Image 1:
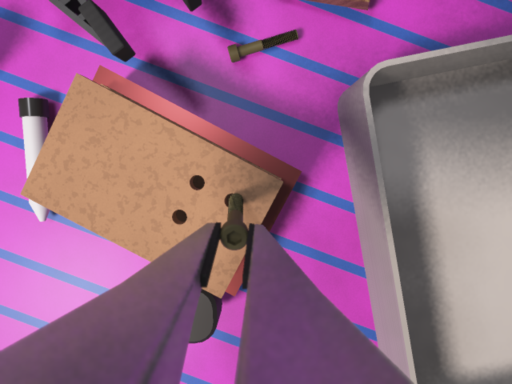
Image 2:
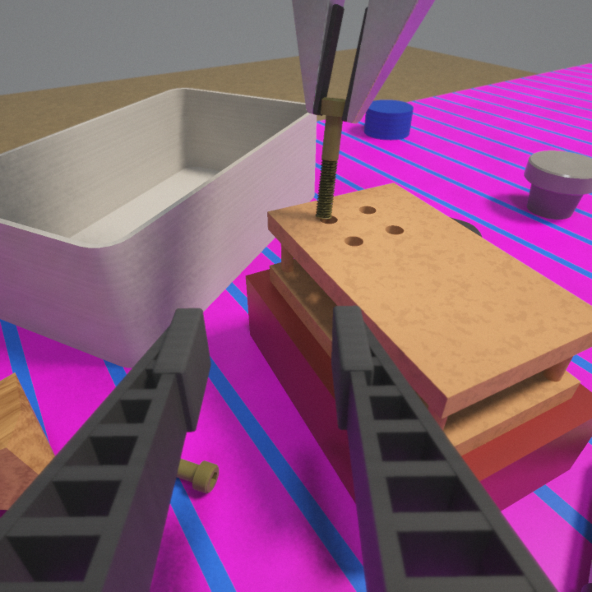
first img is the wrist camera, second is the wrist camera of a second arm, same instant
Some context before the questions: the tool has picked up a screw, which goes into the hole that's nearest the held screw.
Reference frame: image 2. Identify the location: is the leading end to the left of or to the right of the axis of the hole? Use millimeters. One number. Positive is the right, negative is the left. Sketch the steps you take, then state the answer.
Leading end at (323, 217), hole at (328, 219)
Gap along the axis ≈ 0.8 mm
Pushed straight in, it lands at (323, 218)
Its miss has a component of 5.5 px to the left
Scale that way ≈ 2.8 px/mm
Offset = 5.5 / 2.8 = 2.0 mm
Final answer: -2.0
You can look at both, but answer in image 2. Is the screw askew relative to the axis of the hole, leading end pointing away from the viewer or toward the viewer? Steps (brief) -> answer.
If it were straight, the screw would be seen about 62° from end-on
It's seen about 74° from end-on
Its rear end leans 74 - 62 = 12° away from the viewer, so its leading end points toward the viewer
Final answer: Toward
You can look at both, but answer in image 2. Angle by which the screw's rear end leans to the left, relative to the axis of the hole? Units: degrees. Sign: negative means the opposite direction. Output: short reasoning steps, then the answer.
Leading end at (323, 217)
30 mm back along its center line: (333, 128)
If it were straight, that would be at (327, 132)
The difference has a component of 5.9 px to the right
At about 3.1 px/mm, that's 5.9 / 3.1 = 1.9 mm
Its rear end leans asin(1.9 / 30) = 4° that way, so its leading end points to the left
Final answer: -4
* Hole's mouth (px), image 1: (232, 200)
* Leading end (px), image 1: (236, 199)
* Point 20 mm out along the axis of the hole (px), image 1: (227, 206)
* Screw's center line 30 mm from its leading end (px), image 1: (234, 227)
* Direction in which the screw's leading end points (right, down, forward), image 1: [-0.03, -0.30, 0.95]
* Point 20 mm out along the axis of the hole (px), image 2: (331, 165)
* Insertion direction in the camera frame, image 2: [0.00, 0.79, 0.61]
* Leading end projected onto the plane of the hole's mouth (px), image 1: (236, 199)
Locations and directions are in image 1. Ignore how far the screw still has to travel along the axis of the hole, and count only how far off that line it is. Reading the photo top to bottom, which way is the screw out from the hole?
Toward the top
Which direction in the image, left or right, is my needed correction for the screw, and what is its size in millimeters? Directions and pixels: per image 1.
Left, 1.9 mm
